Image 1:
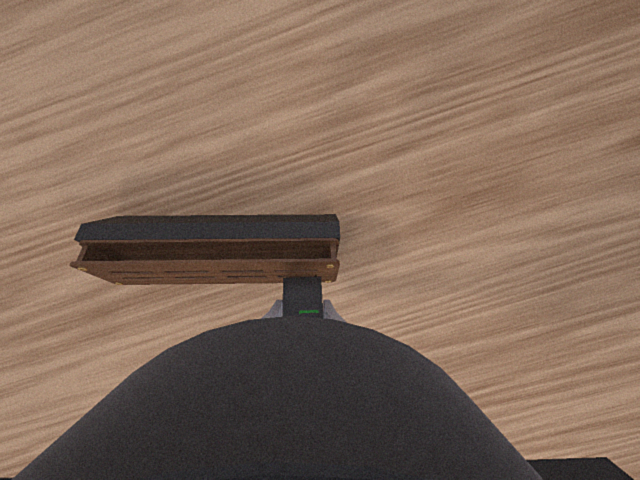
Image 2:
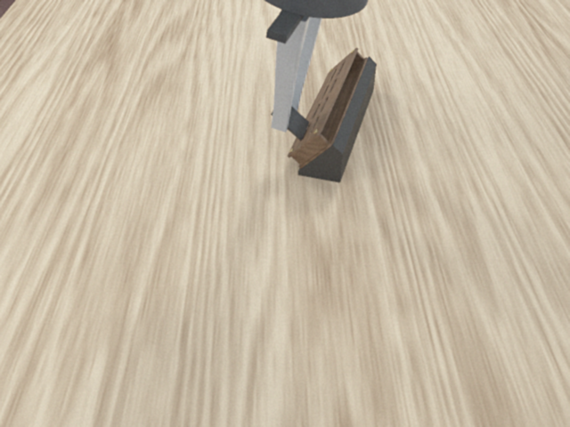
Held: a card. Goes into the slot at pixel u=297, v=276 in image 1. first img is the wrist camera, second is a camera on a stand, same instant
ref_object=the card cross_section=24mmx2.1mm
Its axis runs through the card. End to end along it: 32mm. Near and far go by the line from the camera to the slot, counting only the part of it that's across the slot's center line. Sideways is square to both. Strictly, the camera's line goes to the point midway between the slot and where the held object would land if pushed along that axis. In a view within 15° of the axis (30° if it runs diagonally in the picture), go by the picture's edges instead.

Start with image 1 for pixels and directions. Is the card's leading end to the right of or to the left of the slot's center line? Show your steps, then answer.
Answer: Leading end at (302, 277), slot at (297, 276)
Gap along the axis ≈ 1.4 mm
Pushed straight in, it lands at (302, 275)
Its miss has a component of 4.8 px to the right
Scale that way ≈ 1.57 px/mm
Offset = 4.8 / 1.57 = 3.1 mm
So: right
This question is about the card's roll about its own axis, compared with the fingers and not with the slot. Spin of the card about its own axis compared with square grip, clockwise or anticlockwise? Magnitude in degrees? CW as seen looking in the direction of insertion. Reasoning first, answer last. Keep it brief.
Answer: Across its leading end, its midline runs from (283, 278) to (321, 276)
Square in the fingers, that would run from (283, 278) to (321, 276)
So it's rolled about 0°
So: 0°
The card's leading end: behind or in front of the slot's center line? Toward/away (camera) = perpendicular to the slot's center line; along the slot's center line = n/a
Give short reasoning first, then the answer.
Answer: Image 1: leading end at (302, 277), slot at (297, 276)
Image 2: leading end at (305, 131), slot at (305, 131)
Let g be the gap along the axis, d the offset away from image 1's camera, and s the offset to the right in image 1
s ≈ 3.0 mm
In image 1 it looks 0.6 mm out along the axis: 0.95 g + 0.31 d = 0.6
In image 2 it looks 0.2 mm across the axis (down is positive): 0.78 d + 0.62 s = 0.2
Solving: g = 1.3 mm, d = -2.1 mm
So: in front
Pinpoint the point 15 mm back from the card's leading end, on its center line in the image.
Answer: (302, 301)
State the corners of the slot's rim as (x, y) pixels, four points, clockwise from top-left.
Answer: (277, 275), (317, 275), (317, 277), (278, 277)
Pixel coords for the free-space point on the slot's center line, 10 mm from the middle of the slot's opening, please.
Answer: (297, 291)
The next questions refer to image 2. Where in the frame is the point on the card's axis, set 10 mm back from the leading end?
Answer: (296, 123)
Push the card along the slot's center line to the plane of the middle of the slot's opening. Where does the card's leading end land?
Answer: (306, 132)
